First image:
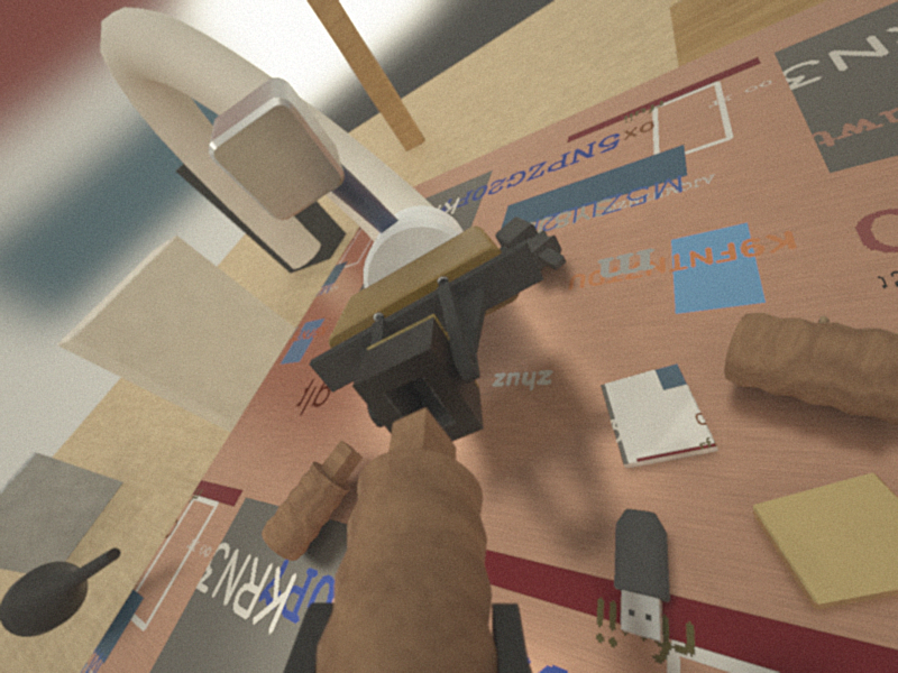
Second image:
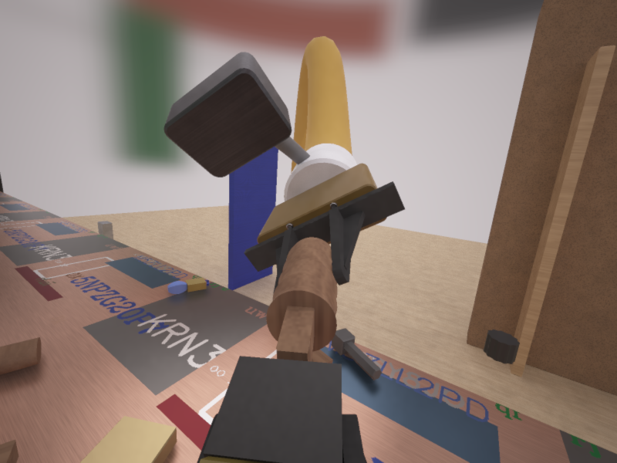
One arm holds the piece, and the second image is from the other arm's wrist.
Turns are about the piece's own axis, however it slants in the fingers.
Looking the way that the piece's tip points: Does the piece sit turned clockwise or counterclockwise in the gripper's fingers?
counterclockwise
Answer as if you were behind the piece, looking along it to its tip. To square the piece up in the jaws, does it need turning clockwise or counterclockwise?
clockwise
